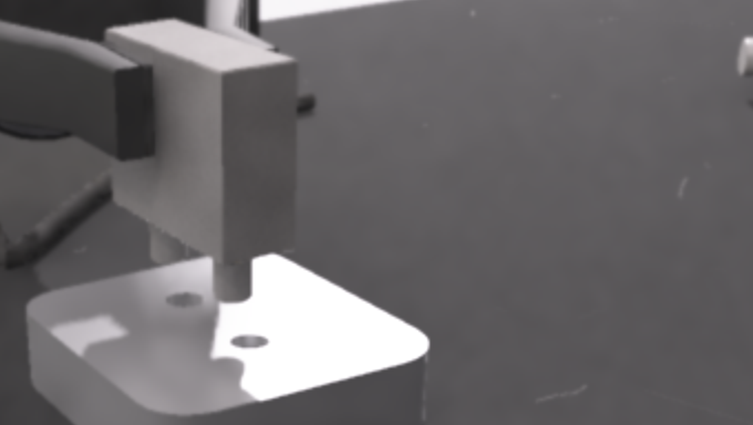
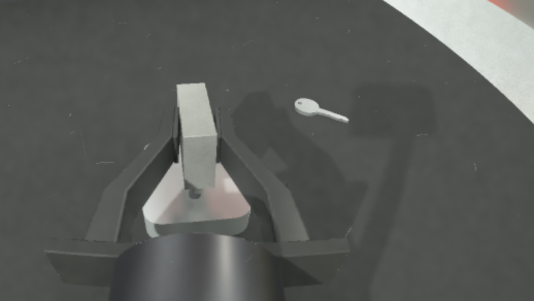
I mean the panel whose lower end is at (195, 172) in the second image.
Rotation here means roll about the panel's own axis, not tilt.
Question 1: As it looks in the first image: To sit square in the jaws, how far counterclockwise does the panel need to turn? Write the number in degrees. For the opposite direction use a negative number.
-6
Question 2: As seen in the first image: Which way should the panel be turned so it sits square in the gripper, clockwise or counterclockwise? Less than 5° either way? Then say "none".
clockwise
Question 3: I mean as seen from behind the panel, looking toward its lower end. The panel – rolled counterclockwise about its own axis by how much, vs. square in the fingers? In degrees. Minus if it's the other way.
6
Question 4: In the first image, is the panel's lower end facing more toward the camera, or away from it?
away
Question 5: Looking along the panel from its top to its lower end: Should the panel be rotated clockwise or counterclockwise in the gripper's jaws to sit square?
clockwise
